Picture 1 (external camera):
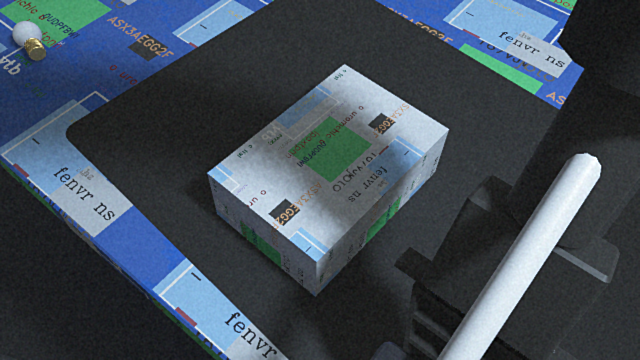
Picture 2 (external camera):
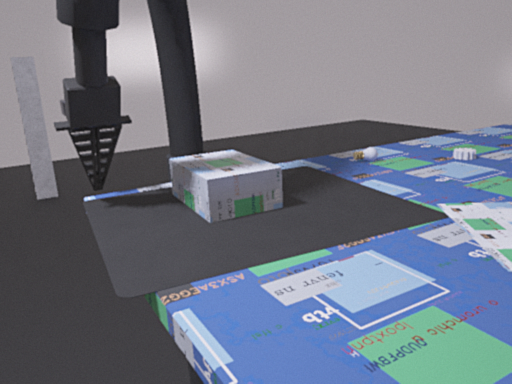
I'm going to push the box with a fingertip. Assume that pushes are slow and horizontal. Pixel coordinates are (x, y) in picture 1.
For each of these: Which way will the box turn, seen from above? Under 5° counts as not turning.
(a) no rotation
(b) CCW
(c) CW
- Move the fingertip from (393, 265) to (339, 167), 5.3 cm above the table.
a
